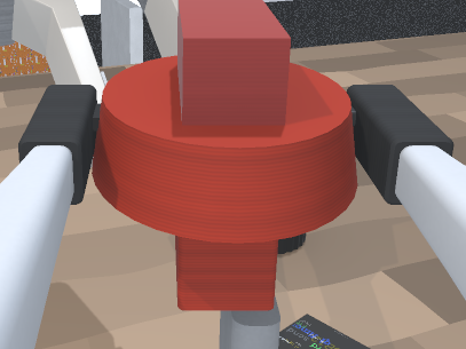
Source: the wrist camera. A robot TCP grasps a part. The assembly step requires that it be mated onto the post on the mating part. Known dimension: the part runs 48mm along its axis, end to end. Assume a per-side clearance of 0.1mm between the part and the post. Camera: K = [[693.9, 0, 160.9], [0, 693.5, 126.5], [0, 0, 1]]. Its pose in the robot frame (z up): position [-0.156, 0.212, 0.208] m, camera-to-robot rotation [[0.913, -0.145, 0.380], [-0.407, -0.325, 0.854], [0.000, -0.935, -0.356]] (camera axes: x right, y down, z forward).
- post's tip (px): (249, 283)
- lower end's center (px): (218, 258)
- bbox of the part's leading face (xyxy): [174, 217, 274, 311]
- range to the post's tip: 13.4 cm
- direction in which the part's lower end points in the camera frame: [0.00, 0.93, 0.36]
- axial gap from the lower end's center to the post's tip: 1.8 mm
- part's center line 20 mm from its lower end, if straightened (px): (221, 164)
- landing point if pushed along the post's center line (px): (218, 267)
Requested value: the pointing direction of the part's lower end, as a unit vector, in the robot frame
[0.00, 0.00, -1.00]
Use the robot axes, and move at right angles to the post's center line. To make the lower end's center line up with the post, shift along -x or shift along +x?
+x
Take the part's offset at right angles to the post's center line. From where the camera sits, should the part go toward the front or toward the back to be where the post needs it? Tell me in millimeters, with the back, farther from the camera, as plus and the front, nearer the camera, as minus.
-4.8 mm
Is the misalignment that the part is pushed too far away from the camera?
Yes
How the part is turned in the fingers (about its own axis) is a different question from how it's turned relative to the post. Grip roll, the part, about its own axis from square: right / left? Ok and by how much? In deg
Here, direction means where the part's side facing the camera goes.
0°
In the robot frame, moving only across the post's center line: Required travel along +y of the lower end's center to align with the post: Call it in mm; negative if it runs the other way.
-7.2
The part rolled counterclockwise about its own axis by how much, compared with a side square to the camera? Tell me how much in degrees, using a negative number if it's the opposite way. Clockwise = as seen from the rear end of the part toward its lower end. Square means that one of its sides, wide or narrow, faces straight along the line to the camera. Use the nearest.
5
